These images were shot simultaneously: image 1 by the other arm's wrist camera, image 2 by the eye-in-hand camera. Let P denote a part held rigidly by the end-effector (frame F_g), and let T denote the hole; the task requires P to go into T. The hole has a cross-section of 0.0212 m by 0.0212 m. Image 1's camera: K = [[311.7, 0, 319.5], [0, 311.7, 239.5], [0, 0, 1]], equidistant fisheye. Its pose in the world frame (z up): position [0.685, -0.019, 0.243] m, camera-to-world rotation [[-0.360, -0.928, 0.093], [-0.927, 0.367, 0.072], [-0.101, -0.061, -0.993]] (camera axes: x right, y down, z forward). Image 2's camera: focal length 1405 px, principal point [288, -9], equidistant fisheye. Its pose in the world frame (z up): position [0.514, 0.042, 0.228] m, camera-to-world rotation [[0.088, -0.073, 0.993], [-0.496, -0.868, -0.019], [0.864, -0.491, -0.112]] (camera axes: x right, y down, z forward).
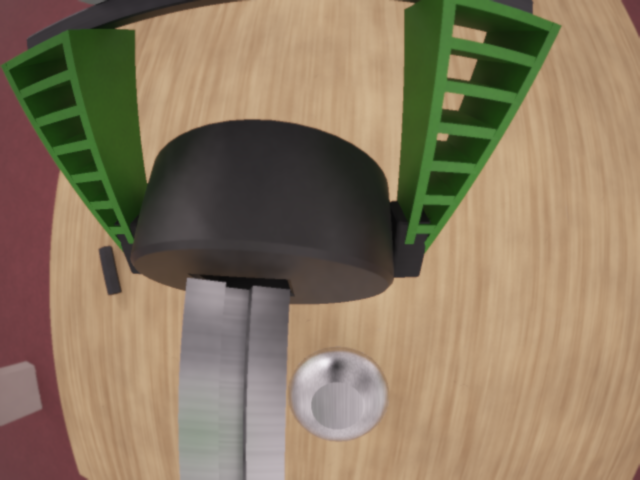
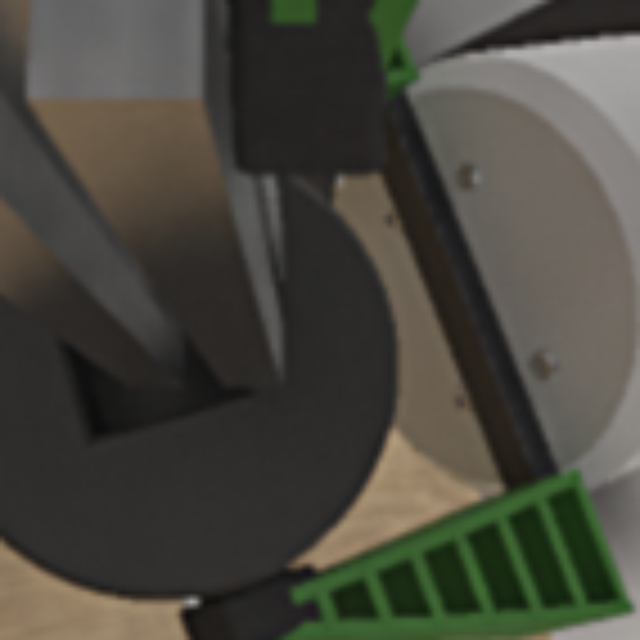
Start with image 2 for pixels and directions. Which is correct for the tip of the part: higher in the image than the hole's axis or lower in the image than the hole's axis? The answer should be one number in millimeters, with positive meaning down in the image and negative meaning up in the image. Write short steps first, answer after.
Tip at [205, 311], hole at [145, 338]
Gap along the axis ≈ 2.8 mm
Pushed straight in, it lands at [206, 314]
Its miss has a component of 24.6 px up in the image
Scale that way ≈ 7.41 px/mm
Offset = 24.6 / 7.41 = 3.3 mm
Answer: -3.3
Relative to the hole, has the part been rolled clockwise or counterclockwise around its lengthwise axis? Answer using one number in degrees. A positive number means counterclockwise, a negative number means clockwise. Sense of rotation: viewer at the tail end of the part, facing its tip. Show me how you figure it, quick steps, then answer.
Across its tip, its midline runs from [129, 311] to [282, 311]
Matched to the hole, that would run from [132, 333] to [278, 288]
So it's rolled about 18° clockwise
Answer: -18
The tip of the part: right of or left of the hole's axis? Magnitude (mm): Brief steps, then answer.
Tip at [205, 311], hole at [145, 338]
Gap along the axis ≈ 2.8 mm
Pushed straight in, it lands at [206, 314]
Its miss has a component of 61.1 px right
Scale that way ≈ 7.57 px/mm
Offset = 61.1 / 7.57 = 8.1 mm
Answer: 8.1 mm right
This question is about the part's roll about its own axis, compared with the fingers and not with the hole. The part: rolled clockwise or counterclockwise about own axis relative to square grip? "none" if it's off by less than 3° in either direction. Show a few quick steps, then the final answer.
Across its tip, its midline runs from [129, 311] to [282, 311]
Square in the fingers, that would run from [129, 311] to [282, 311]
So it's rolled about 0°
Answer: none
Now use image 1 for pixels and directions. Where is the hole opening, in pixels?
[246, 286]
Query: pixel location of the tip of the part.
[235, 291]
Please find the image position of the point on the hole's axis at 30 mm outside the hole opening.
[240, 407]
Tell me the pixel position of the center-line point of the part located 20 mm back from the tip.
[229, 382]
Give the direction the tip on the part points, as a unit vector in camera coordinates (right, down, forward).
[0.03, -0.95, 0.32]
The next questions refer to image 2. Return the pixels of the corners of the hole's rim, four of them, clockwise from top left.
[47, 286], [198, 241], [246, 390], [91, 437]
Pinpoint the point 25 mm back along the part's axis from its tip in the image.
[187, 278]
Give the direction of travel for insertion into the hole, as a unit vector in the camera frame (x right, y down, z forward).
[0.01, 0.37, 0.93]
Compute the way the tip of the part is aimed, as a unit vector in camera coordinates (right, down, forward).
[0.02, 0.37, 0.93]
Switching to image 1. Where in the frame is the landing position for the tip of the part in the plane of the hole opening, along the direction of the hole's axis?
[236, 279]
